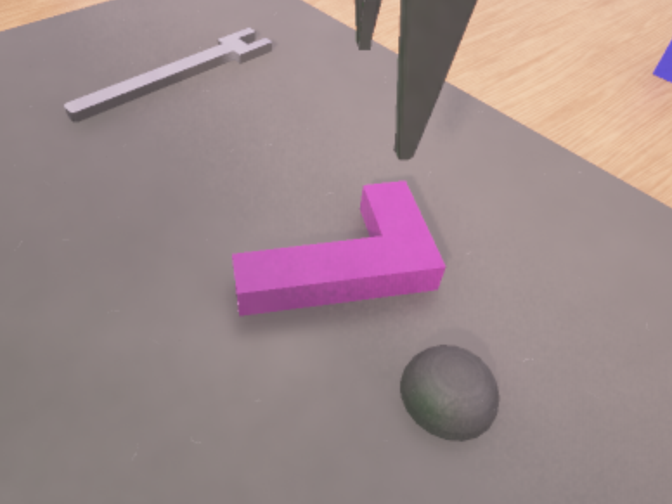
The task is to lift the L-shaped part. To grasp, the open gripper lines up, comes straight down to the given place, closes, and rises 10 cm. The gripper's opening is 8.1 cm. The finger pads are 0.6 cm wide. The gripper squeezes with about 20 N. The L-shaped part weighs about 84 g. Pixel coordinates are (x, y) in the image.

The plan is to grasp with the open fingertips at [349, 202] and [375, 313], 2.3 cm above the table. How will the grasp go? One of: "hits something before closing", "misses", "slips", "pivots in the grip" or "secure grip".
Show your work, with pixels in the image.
Way in: clear.
Between the pads: nothing. They close 0.2 cm short of it.
Answer: misses
